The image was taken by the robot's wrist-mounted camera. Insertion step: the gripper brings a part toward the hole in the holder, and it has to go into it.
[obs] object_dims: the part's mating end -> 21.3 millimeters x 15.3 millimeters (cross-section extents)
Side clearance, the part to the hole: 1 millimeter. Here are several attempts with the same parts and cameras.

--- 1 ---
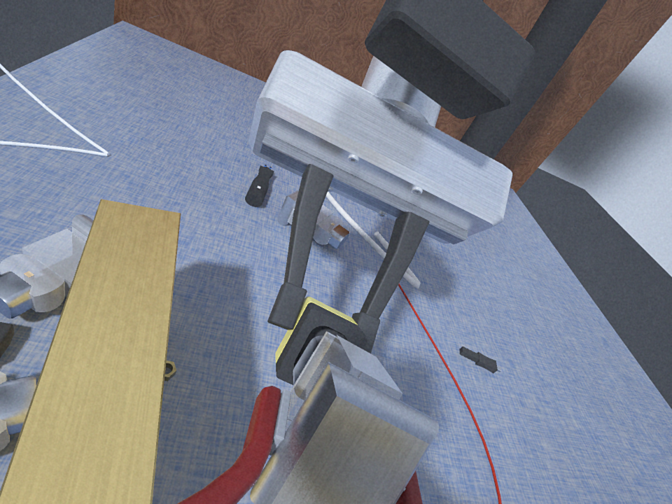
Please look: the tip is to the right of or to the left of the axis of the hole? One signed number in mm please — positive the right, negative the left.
-2.0

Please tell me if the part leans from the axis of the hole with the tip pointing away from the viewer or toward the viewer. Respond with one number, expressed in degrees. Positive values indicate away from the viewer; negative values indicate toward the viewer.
0

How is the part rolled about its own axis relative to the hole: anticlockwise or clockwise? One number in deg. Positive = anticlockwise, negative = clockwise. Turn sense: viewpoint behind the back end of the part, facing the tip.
-3

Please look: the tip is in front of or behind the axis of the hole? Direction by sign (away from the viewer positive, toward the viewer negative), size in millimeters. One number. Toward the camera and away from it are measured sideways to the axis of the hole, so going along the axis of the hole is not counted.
1.2

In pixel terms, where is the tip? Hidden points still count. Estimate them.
(318, 362)

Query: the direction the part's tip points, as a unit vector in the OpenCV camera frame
[-0.15, -0.09, 0.98]

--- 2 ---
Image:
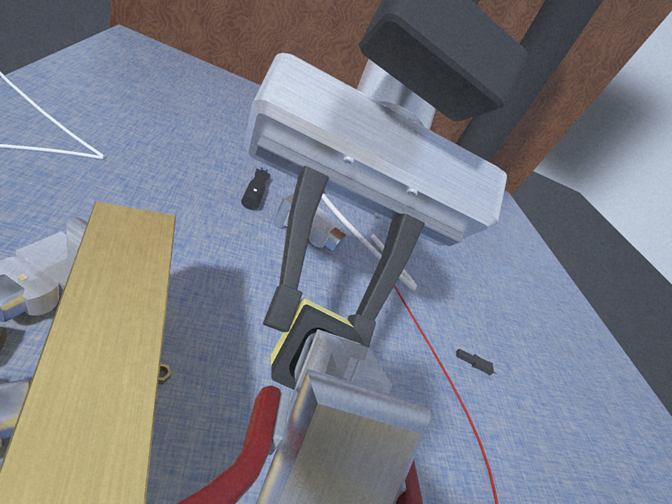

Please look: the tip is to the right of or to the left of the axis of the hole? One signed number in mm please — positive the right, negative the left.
0.6

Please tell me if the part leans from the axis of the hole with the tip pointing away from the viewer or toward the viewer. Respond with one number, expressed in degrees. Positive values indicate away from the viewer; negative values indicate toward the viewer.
-1

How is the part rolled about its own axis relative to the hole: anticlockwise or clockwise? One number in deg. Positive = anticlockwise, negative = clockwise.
8

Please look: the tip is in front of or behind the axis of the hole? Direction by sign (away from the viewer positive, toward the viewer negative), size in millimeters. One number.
-0.1

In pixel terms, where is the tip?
(318, 359)

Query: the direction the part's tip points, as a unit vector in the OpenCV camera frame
[-0.14, -0.12, 0.98]

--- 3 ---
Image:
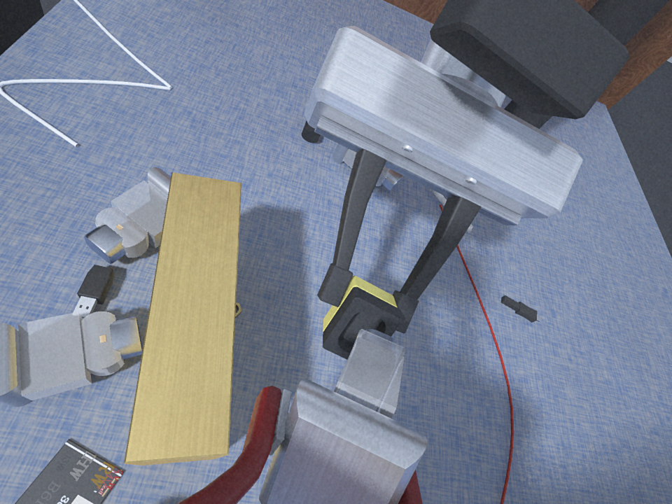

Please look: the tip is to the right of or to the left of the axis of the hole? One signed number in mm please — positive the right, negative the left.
3.8

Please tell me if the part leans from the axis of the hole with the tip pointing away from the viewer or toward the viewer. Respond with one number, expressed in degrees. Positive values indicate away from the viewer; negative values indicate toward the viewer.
11

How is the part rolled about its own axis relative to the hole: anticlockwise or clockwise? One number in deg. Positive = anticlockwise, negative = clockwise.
12

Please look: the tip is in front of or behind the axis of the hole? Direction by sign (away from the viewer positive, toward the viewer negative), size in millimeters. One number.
-7.6

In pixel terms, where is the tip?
(373, 354)

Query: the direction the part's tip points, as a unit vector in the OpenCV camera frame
[0.25, -0.21, 0.94]
